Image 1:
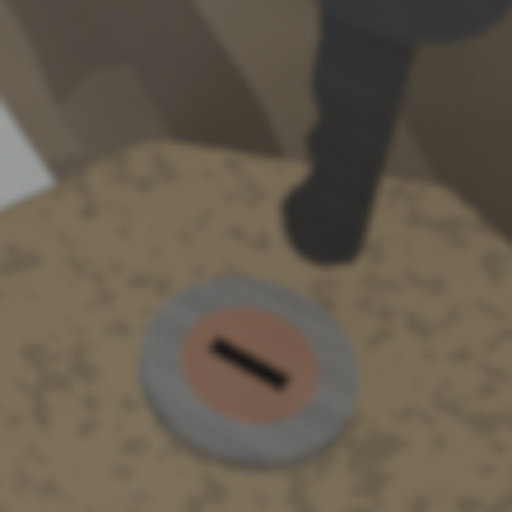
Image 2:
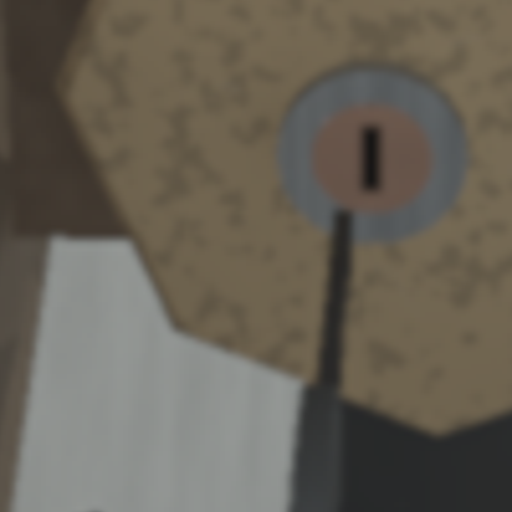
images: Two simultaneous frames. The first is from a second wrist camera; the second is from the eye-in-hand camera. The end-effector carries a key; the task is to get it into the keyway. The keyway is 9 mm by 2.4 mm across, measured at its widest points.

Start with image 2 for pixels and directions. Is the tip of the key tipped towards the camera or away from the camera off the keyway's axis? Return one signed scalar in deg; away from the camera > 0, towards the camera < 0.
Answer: 0
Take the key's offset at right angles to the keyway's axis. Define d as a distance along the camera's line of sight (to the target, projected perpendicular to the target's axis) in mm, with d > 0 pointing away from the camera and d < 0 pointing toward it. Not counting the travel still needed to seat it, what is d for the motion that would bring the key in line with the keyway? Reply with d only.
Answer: 3.3
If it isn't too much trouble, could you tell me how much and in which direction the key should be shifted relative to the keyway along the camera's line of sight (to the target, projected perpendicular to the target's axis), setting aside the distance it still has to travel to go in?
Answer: 3.3 mm away from the camera
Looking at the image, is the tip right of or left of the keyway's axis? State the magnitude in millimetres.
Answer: left, 2.4 mm
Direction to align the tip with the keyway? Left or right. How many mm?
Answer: right, 2.4 mm
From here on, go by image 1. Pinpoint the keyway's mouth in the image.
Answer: (248, 363)
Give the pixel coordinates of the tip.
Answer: (313, 255)
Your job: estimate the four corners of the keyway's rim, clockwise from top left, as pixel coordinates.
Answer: (217, 335), (292, 377), (281, 393), (206, 350)
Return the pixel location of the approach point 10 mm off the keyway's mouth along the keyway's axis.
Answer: (259, 309)
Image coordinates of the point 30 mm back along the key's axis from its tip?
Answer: (362, 37)
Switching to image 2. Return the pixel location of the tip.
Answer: (345, 228)
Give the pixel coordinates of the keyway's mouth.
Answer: (372, 158)
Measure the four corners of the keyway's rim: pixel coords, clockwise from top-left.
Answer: (362, 124), (382, 124), (382, 192), (361, 192)
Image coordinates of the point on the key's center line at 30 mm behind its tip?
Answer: (325, 424)
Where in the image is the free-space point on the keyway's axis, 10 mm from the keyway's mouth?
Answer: (368, 206)
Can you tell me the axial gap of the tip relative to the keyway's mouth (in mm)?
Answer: 19.5 mm
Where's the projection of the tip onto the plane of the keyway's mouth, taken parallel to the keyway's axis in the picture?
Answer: (354, 131)
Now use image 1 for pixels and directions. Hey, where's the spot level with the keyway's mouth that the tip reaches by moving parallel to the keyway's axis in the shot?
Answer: (288, 366)
